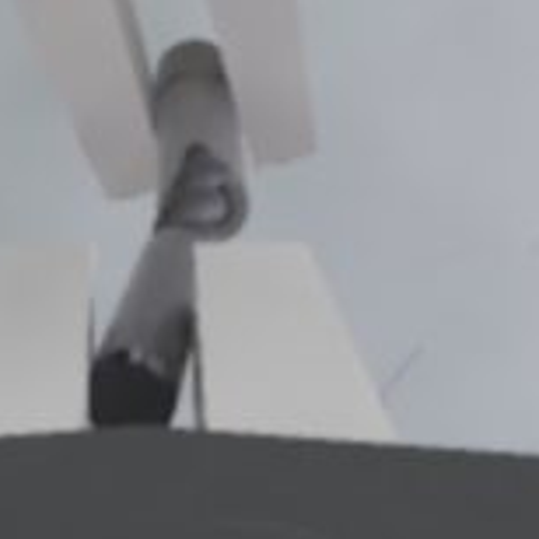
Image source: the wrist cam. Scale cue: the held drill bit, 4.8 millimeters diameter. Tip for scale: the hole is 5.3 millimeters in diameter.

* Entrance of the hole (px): [203, 208]
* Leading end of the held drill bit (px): [207, 166]
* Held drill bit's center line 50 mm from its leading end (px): [155, 320]
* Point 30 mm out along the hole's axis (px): [217, 432]
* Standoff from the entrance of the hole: 3.8 mm
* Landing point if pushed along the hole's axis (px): [206, 143]
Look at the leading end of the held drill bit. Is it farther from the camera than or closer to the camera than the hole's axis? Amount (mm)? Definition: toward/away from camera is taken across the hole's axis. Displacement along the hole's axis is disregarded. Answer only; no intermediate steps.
Closer, 6.4 mm
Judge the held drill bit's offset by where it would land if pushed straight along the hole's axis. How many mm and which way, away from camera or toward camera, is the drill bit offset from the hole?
6.4 mm toward the camera.
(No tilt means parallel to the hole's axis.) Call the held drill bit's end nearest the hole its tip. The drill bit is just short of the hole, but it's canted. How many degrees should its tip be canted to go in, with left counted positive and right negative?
+4°
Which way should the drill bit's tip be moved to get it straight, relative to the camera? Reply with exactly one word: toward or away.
toward
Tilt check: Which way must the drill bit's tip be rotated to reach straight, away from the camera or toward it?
The tip must be rotated 21° toward the camera.
